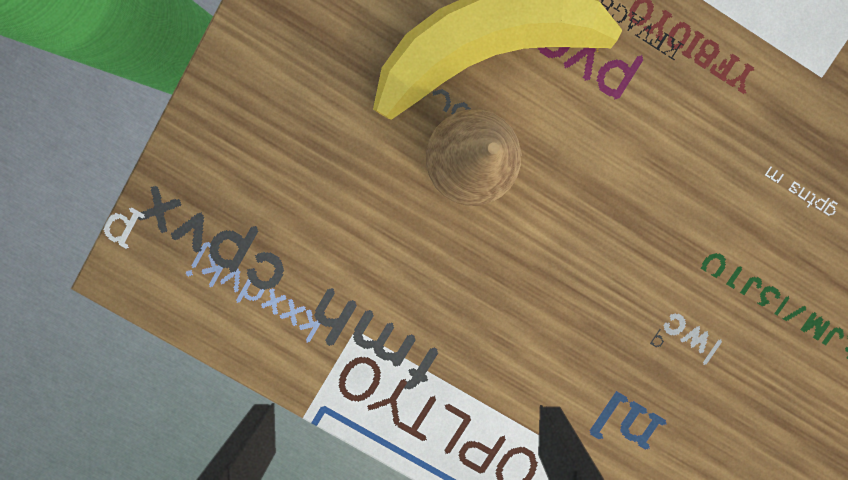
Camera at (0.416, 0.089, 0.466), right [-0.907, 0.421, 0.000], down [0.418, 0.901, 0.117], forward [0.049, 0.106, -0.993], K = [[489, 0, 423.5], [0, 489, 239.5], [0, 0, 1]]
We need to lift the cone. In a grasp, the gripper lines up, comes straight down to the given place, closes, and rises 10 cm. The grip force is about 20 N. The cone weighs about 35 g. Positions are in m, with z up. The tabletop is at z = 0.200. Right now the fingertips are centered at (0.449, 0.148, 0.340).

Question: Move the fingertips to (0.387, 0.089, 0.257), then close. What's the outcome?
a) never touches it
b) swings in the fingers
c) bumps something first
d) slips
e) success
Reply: e
